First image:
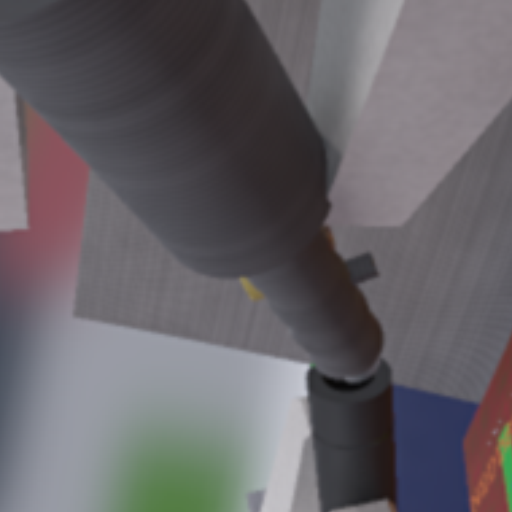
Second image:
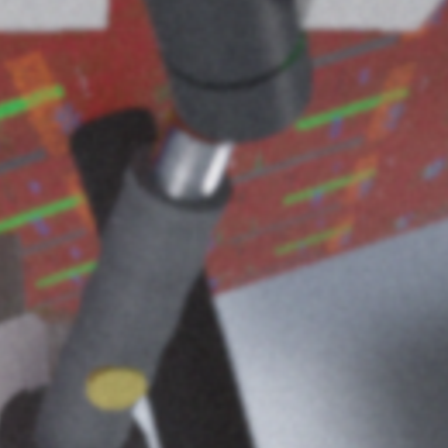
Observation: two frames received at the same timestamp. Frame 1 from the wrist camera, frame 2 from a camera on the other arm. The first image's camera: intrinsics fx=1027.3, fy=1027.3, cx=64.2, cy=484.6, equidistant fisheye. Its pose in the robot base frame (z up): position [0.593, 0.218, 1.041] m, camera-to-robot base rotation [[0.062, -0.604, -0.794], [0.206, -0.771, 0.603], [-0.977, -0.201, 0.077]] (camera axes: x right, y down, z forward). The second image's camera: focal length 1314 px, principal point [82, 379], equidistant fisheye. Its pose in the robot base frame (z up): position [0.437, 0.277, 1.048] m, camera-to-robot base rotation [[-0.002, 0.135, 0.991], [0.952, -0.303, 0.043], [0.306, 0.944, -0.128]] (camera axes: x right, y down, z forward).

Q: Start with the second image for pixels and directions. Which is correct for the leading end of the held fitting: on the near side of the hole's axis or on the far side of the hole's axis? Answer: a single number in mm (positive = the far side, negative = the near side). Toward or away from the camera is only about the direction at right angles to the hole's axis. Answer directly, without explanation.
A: +0.7
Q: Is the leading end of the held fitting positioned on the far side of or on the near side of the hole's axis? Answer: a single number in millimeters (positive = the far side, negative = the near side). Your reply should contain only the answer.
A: +0.7
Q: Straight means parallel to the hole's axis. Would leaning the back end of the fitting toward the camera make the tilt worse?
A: Yes
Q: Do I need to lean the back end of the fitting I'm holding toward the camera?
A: No.
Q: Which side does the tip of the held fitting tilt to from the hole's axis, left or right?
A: right
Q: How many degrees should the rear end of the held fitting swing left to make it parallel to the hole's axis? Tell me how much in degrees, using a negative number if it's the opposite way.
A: -29
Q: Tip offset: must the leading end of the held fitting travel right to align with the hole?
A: yes
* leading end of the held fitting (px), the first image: [357, 359]
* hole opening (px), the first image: [348, 375]
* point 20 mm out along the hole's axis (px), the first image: [331, 209]
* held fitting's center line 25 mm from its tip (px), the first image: [283, 249]
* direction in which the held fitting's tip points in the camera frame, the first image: [0.48, 0.25, 0.84]
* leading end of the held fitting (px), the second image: [203, 123]
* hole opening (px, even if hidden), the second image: [242, 84]
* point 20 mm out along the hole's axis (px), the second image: [272, 236]
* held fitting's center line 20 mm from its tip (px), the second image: [122, 325]
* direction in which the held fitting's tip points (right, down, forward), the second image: [0.26, -0.66, -0.70]
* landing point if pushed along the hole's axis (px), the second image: [193, 86]
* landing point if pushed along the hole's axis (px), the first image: [359, 392]
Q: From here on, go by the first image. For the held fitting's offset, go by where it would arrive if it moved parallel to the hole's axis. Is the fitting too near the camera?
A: Yes
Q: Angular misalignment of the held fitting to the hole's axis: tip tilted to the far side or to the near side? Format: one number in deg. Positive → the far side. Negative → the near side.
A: +32
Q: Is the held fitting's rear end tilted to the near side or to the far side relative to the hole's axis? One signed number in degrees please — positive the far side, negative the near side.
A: -32
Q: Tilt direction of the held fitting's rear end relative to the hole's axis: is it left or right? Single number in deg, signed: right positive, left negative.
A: -12
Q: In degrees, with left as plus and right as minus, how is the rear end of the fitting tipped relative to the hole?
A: +12°
